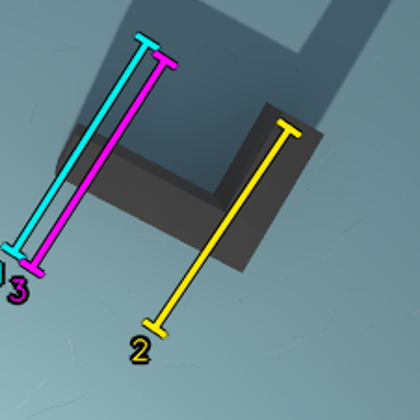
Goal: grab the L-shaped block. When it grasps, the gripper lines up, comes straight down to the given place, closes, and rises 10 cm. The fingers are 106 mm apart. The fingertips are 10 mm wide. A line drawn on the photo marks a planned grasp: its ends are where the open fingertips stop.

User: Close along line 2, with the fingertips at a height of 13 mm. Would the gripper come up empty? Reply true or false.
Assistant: true
